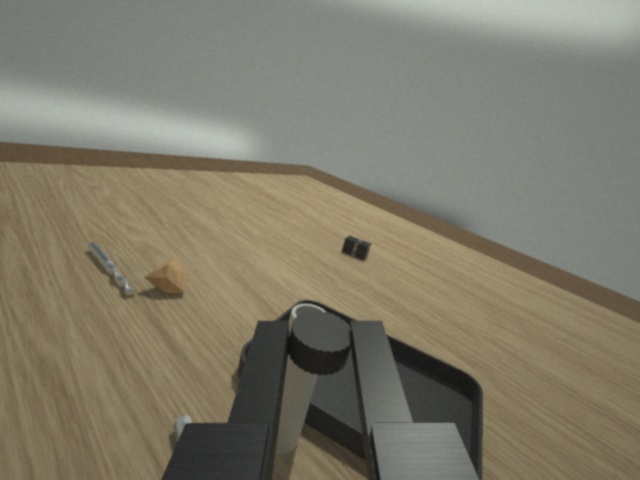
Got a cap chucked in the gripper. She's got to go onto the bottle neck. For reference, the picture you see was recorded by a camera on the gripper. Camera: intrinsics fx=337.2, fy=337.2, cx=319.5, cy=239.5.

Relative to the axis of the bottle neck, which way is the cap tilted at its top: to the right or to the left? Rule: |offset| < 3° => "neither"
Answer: neither

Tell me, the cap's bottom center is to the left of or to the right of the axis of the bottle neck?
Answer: Right

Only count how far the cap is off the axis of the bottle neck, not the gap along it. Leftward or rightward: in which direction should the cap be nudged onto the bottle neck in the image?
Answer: Leftward

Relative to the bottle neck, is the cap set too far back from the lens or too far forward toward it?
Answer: Too far forward toward the lens, 36.1 mm.

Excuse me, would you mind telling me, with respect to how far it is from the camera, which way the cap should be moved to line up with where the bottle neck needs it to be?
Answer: Farther from the camera
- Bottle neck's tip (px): (310, 314)
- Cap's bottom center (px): (317, 352)
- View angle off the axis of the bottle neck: 57°
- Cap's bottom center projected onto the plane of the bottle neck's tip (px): (314, 362)
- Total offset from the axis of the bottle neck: 3.70 cm
